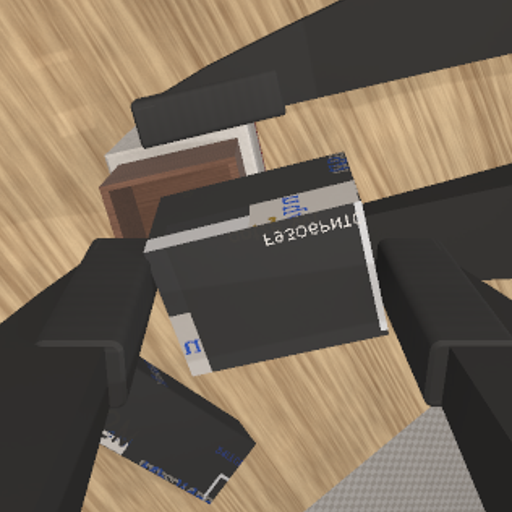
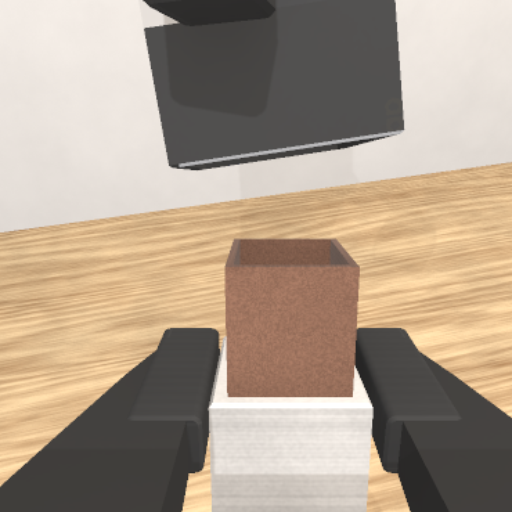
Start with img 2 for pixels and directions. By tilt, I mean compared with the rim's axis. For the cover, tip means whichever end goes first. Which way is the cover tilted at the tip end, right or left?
Right
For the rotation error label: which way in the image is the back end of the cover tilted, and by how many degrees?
Left, 8°
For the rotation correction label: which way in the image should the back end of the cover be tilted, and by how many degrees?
Right, 8°
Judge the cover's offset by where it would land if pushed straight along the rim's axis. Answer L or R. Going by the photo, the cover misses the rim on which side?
L
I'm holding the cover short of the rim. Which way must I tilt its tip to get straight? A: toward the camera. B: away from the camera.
B
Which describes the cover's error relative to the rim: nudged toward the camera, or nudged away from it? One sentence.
It's nudged toward the camera.
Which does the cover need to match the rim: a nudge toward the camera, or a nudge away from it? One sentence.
It needs a nudge away from the camera.
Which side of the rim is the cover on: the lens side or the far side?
the lens side
